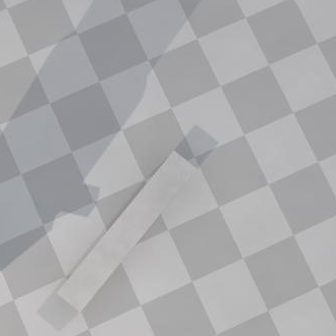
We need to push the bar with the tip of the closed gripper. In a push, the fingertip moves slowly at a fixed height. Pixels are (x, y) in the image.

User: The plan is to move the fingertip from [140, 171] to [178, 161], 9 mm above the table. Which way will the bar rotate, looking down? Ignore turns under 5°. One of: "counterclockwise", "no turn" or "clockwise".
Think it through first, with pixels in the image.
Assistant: In the image, it goes mostly right.
The center of mass is at [127, 230].
The push's line passes above the center of mass.
Pushing right, above the center of mass, turns it clockwise.
Answer: clockwise
